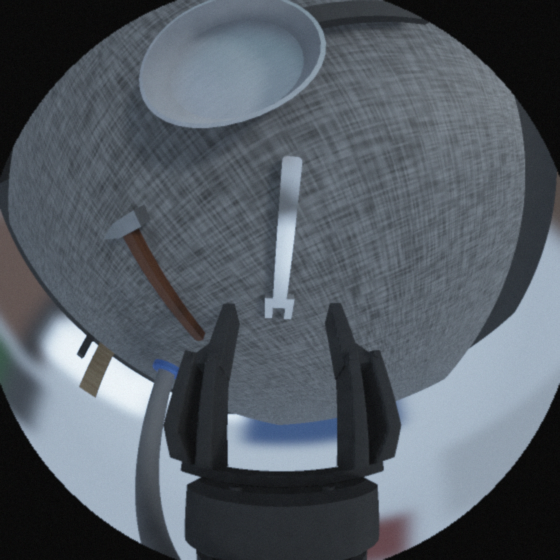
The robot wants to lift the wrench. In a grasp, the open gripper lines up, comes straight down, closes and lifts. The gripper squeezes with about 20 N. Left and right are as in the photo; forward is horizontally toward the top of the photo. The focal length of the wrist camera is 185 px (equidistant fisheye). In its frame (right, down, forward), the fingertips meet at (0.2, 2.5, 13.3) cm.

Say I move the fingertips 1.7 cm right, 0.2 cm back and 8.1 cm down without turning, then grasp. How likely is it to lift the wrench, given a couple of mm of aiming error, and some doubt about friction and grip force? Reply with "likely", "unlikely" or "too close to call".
likely

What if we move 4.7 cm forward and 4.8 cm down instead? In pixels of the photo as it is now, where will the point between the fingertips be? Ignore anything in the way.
(282, 227)

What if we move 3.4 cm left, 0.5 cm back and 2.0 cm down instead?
(241, 300)

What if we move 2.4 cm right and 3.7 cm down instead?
(309, 282)

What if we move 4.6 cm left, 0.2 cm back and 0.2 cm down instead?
(222, 313)
